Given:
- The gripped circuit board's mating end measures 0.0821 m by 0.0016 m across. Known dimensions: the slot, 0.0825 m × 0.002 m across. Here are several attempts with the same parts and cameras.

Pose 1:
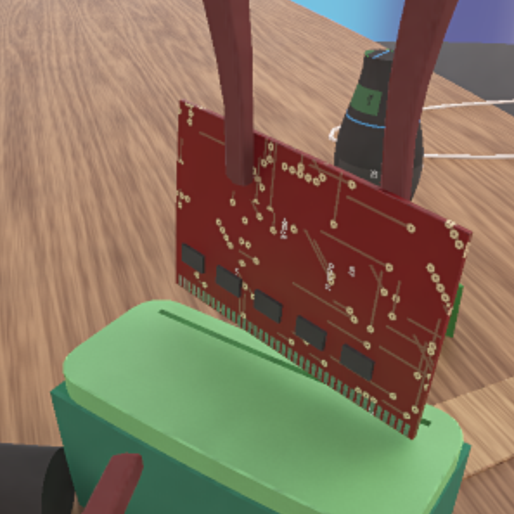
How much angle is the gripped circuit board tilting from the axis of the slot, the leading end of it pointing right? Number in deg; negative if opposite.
-3

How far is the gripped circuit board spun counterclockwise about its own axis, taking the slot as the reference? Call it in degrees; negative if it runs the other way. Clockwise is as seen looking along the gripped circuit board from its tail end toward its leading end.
-11

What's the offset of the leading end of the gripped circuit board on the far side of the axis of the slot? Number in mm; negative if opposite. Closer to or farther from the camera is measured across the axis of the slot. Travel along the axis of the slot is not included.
0

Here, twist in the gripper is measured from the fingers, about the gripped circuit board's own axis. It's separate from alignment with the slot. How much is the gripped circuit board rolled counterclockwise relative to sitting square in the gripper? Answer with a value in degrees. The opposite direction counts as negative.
-11
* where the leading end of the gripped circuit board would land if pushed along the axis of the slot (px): (281,363)

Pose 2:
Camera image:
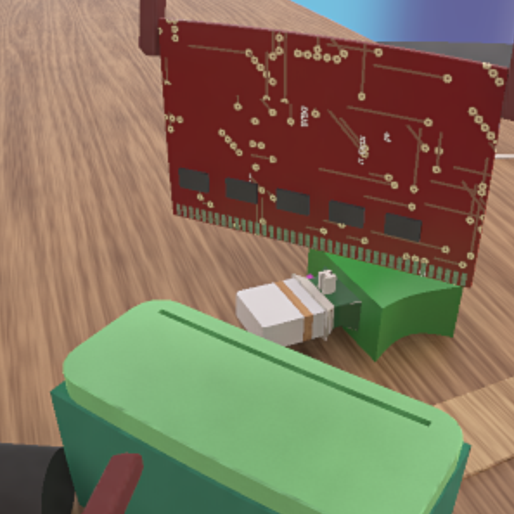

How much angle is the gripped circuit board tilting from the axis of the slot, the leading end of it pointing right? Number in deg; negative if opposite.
2

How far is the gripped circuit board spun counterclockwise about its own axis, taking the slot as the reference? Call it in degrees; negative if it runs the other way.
8

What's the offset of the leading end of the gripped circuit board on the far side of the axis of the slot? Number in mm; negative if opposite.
14

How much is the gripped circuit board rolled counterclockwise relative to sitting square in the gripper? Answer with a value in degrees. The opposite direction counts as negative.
0
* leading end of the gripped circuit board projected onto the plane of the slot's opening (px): (307,331)

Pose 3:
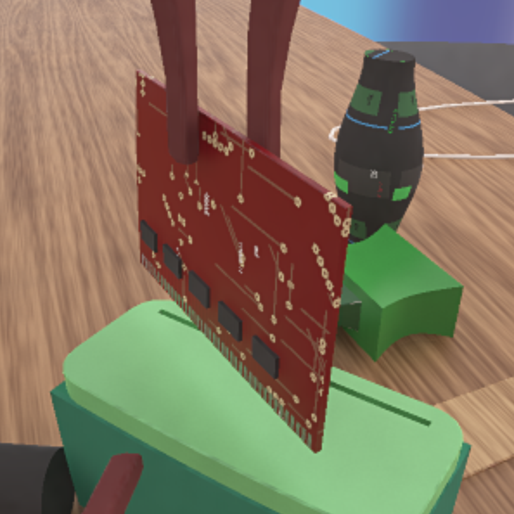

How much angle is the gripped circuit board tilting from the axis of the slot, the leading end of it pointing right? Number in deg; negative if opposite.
-2

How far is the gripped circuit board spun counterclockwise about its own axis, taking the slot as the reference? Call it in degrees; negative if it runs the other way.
-23

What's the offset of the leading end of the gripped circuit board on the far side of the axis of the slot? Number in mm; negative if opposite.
-8

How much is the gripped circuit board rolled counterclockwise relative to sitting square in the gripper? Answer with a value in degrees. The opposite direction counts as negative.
-23
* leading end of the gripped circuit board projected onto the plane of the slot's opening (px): (216,382)

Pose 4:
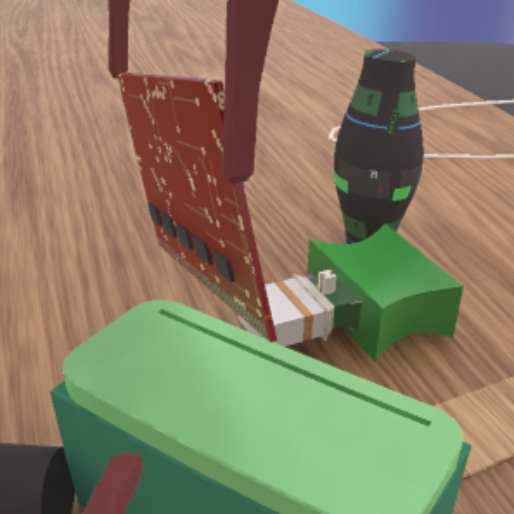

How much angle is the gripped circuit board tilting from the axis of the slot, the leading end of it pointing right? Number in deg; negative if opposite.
12

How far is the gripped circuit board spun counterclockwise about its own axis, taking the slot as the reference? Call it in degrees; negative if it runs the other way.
-30

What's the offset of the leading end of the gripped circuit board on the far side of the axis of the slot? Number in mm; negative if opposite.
14

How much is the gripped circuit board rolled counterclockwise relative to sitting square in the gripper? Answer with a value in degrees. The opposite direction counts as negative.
1
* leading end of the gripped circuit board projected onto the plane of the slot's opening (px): (208,331)

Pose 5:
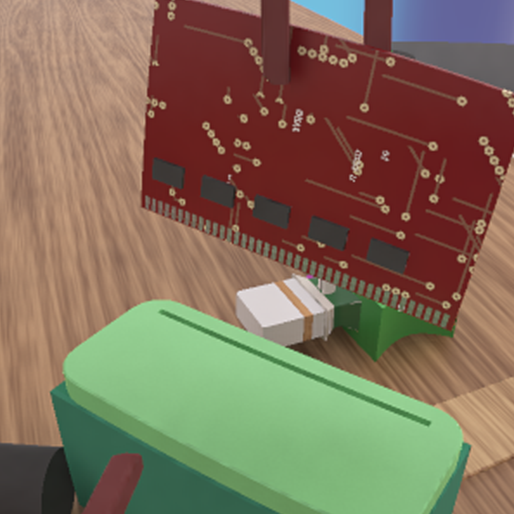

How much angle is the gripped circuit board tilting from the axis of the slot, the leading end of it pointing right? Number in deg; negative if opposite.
-6

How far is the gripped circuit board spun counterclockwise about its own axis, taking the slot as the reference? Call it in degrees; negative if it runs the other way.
6

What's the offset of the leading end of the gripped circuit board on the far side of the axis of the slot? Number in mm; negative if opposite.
0

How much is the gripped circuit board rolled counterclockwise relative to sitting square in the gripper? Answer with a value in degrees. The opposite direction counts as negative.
-23
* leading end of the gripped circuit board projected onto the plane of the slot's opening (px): (282,363)

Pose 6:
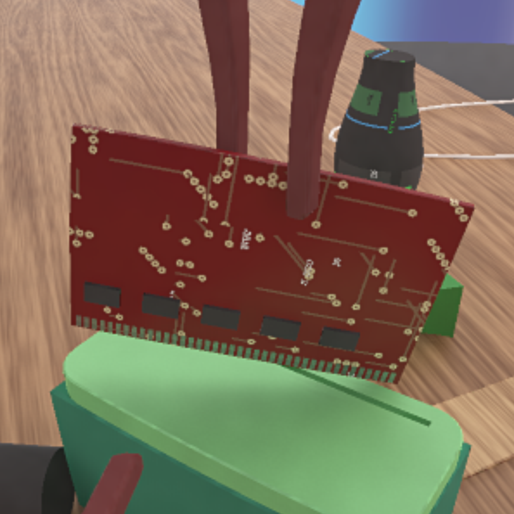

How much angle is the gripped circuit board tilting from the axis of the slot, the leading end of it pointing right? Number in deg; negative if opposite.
-9

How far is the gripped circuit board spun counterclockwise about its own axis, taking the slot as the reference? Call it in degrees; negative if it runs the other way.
30

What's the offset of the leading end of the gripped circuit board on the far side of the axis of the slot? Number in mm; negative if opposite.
-5

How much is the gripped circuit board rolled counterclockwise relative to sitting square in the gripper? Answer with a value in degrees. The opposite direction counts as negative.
29
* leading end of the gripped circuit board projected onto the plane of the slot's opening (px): (235,376)

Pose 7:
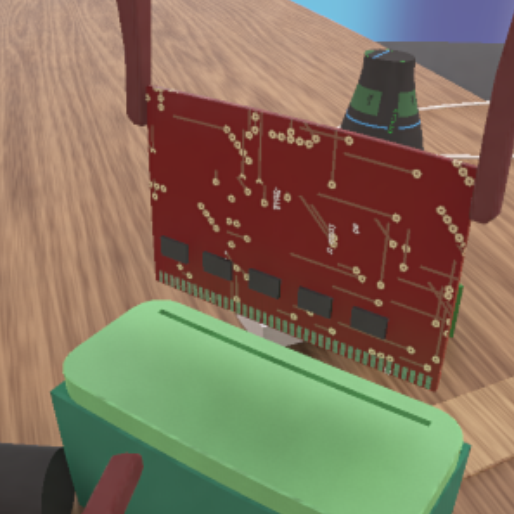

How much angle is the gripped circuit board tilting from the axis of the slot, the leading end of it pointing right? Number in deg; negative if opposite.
0

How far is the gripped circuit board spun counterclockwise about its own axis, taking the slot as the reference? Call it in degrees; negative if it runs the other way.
0

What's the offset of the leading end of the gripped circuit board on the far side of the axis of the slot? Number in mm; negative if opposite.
0

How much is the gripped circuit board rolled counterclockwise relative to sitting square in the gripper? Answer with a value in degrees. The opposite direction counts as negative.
0
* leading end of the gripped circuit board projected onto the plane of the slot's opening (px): (282,363)

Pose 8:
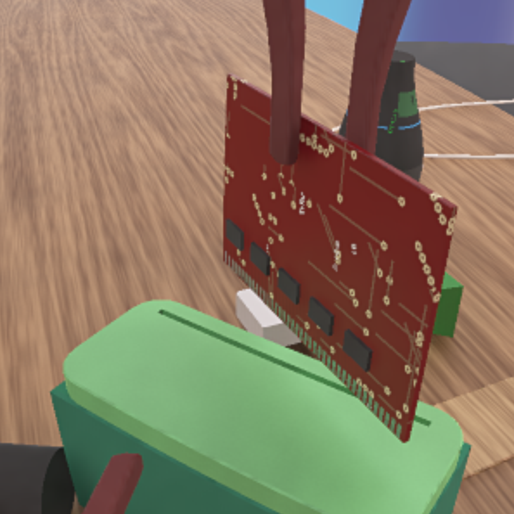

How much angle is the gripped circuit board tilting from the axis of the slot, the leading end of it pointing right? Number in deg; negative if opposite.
-1

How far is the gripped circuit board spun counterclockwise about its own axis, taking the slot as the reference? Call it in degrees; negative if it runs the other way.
-27

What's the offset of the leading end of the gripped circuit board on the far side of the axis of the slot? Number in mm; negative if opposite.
-2

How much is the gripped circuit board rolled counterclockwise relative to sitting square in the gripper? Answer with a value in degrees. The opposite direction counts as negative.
-27
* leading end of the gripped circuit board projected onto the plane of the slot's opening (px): (299,370)
